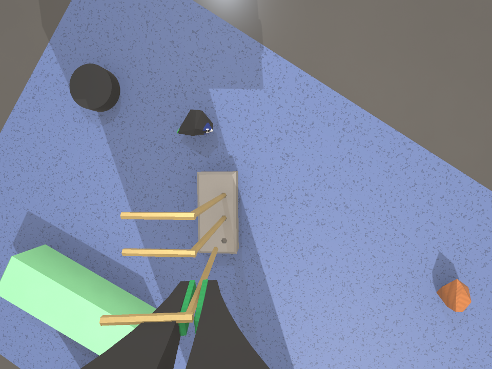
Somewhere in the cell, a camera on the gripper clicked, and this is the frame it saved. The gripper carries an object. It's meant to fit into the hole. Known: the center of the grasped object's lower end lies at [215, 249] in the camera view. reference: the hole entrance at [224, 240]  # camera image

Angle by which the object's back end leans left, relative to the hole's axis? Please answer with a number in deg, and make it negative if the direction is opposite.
-4.6

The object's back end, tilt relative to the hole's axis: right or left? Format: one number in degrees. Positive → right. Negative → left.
4.6

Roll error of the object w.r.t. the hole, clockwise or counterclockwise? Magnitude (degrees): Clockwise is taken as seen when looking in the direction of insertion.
Hard to tell from this view: somewhere between 30.0 deg clockwise and 19.0 deg counterclockwise. A closer look or another angle would help.

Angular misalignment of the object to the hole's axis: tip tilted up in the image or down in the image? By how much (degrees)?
down, 0.5 deg

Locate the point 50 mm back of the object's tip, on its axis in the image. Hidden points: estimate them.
[203, 280]

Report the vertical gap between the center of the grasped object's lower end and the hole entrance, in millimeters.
19.1 mm

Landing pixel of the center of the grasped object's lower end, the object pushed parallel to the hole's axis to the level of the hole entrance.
[221, 240]
